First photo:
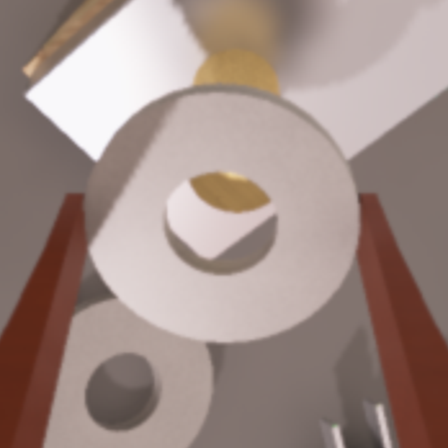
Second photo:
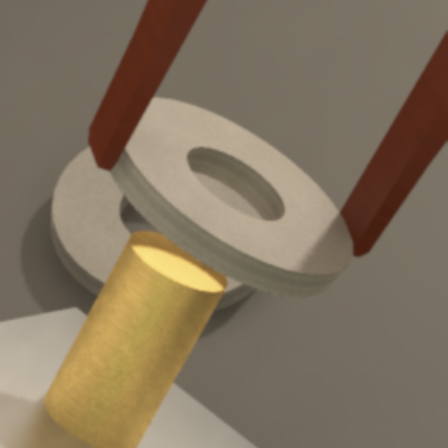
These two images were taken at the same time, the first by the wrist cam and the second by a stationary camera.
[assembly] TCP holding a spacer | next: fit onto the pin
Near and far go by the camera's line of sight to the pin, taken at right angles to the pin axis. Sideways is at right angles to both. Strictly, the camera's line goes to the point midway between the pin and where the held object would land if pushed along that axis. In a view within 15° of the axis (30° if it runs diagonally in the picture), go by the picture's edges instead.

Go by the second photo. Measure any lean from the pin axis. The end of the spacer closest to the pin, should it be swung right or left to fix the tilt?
It should be swung right.
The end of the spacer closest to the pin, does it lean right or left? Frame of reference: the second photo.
It leans left.
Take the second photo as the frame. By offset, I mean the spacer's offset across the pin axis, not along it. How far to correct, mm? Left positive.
1.6 mm
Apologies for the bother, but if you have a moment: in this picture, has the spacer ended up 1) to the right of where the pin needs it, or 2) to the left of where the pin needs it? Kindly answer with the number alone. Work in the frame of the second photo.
1
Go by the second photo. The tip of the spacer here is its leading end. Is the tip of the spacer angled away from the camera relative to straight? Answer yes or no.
yes
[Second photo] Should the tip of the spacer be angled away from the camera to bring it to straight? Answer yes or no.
no
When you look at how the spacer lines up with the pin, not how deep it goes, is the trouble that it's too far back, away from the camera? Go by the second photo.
Yes
